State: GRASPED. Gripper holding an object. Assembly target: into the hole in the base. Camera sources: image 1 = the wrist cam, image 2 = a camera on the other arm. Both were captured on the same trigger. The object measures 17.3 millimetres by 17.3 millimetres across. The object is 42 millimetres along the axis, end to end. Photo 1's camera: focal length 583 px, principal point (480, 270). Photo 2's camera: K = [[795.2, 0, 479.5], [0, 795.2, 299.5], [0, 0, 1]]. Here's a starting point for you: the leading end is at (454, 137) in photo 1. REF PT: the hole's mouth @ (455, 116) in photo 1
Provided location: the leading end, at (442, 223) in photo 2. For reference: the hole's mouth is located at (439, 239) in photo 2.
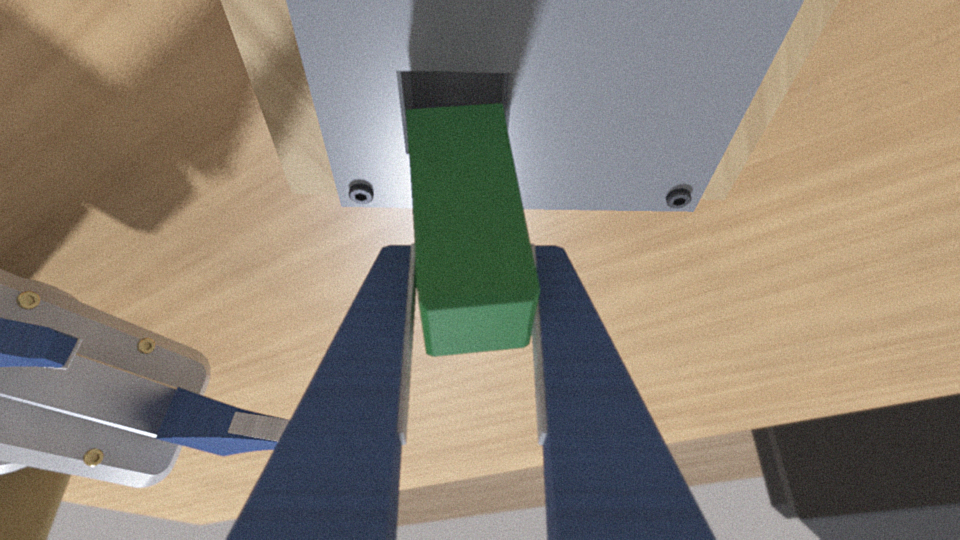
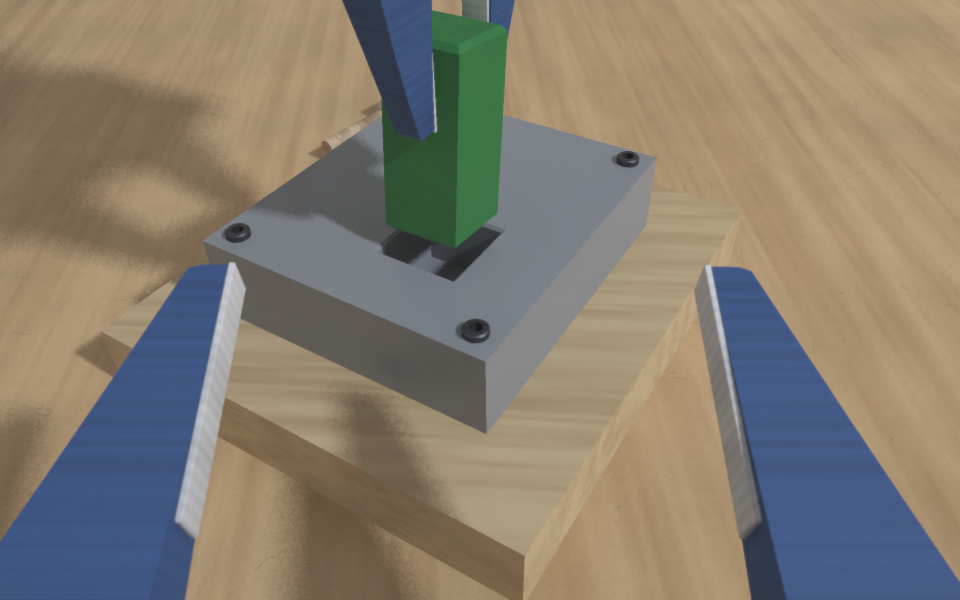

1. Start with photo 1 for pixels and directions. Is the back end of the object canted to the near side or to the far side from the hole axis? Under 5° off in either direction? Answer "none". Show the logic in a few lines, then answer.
If it were straight, the object would be seen about 44° from end-on
It's seen about 43° from end-on
Its back end leans 44 - 43 = 1° to the near side, so its leading end points to the far side
Final answer: none

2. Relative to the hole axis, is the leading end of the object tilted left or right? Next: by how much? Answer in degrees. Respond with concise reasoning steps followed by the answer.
Leading end at (454, 137)
30 mm back along its center line: (471, 267)
If it were straight, that would be at (451, 268)
The difference has a component of 20.2 px right
At about 6.15 px/mm, that's 20.2 / 6.15 = 3.3 mm
Its back end leans asin(3.3 / 30) = 6° that way, so its leading end points left
Final answer: 6° left

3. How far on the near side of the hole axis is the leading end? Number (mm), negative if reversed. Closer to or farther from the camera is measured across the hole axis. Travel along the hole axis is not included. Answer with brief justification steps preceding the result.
Photo 1: leading end at (454, 137), hole at (455, 116)
Photo 2: leading end at (442, 223), hole at (439, 239)
Let g be the gap along the axis, d the offset away from photo 1's camera, and s the offset to the right in photo 1
s ≈ 0.0 mm
In photo 1 it looks 3.9 mm out along the axis: 0.67 g + 0.74 d = 3.9
In photo 2 it looks 3.5 mm out along the axis: 0.8 g - 0.36 d + 0.48 s = 3.5
Solving: g = 4.8 mm, d = 0.9 mm
Final answer: -0.9

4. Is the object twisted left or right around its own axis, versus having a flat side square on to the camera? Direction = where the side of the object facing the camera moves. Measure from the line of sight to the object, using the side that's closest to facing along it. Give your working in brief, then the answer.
Across its leading end, its midline runs from (415, 140) to (493, 135)
Square to the camera, that would run from (416, 142) to (493, 133)
So it's rolled about 4° right
Final answer: Right
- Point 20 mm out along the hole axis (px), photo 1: (453, 195)
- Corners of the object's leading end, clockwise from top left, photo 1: (412, 110), (494, 104), (492, 162), (418, 168)
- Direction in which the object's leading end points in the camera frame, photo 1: [-0.11, -0.83, 0.55]
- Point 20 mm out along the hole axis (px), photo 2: (435, 160)
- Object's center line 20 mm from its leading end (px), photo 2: (443, 136)
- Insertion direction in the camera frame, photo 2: [0.01, 0.75, 0.66]
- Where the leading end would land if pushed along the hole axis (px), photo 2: (443, 241)
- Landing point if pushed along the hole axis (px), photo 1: (455, 120)

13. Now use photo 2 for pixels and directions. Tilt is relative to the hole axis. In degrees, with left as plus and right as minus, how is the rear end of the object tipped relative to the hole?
-3°
